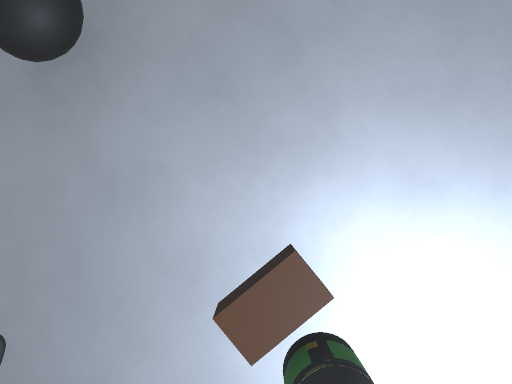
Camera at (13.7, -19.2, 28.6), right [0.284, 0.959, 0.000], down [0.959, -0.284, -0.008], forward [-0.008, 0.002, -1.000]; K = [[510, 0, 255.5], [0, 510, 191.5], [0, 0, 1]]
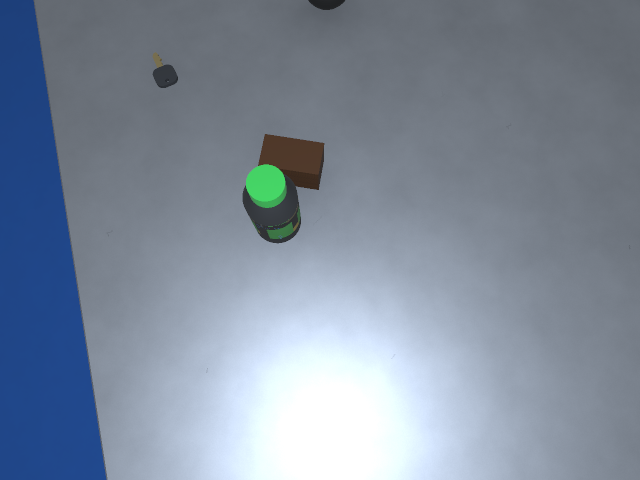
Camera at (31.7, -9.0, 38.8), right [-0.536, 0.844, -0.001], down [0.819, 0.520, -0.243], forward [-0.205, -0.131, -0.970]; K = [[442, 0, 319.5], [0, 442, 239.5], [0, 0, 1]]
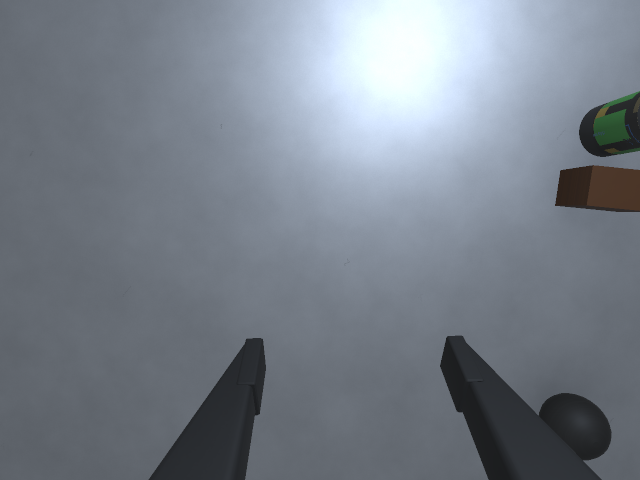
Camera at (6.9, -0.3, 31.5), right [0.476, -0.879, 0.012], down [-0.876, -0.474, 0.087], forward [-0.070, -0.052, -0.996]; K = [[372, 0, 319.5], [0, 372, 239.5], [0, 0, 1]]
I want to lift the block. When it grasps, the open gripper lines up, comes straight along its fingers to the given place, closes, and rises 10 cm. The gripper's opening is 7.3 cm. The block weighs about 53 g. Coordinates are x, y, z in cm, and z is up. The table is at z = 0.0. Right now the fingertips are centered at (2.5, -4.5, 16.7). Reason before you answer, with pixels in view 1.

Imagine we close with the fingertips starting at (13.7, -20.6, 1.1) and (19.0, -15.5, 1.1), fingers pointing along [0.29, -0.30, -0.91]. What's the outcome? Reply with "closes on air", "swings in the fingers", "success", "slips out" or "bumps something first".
Open fingertips: (230, 205) and (348, 271)
Their height above the table: 1.1 cm
Way in: clear.
The fingers overlap it by 0.8 cm from their tips.
They meet a corner or a slope.
That's too steep for friction to hold.
Answer: slips out
